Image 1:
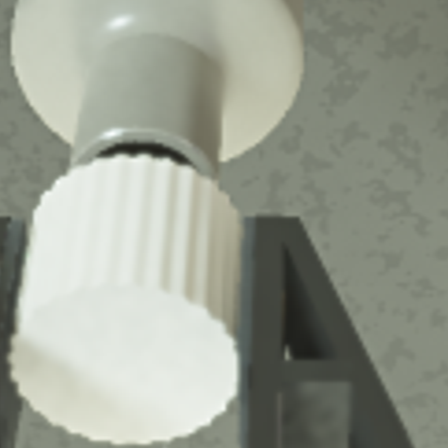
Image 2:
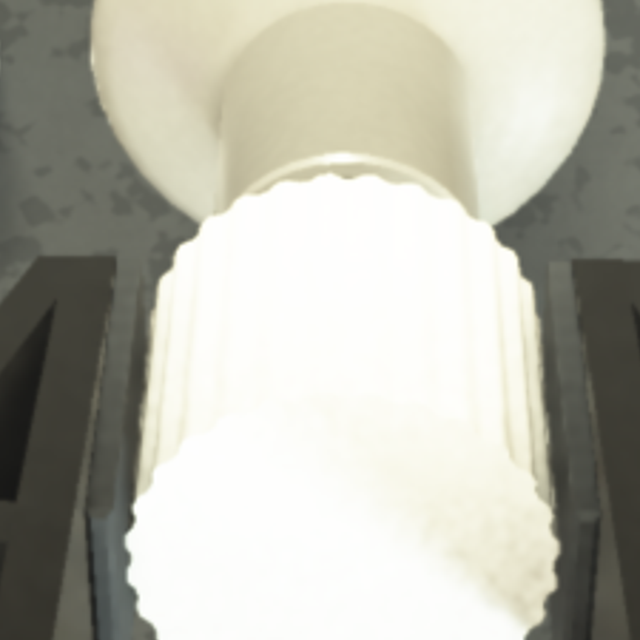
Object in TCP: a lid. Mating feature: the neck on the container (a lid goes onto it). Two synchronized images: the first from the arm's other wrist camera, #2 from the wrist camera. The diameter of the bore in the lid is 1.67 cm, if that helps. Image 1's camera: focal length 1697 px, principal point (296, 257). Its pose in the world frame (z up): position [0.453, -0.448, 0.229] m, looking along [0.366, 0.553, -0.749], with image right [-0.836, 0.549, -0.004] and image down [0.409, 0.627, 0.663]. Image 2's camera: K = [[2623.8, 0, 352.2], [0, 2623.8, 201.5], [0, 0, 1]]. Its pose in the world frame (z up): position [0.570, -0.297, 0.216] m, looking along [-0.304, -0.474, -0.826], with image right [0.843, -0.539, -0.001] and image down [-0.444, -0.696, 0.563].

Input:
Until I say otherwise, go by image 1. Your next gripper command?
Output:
It's lined up and straight, so slide it straight on.
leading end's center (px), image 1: (138, 238)
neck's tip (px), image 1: (142, 189)
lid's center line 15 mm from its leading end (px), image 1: (127, 347)
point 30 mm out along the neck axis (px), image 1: (117, 409)
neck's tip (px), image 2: (346, 271)
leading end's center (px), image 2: (345, 336)
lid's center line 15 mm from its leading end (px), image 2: (342, 526)
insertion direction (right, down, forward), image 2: [0.00, -0.56, 0.83]
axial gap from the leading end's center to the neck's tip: 7 mm
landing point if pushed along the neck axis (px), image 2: (345, 261)
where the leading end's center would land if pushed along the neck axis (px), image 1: (143, 194)
